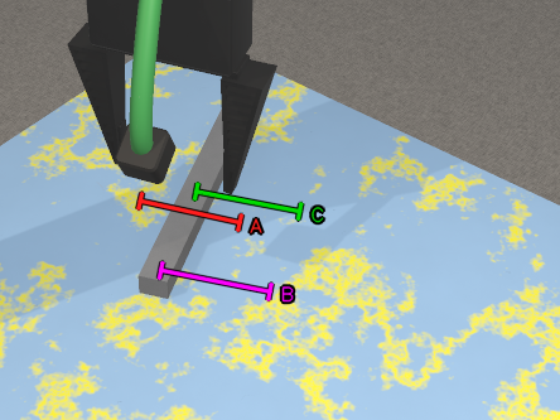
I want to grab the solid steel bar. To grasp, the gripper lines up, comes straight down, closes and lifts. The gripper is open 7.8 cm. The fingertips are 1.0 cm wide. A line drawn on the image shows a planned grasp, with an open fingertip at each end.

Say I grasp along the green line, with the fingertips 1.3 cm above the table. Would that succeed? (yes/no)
no
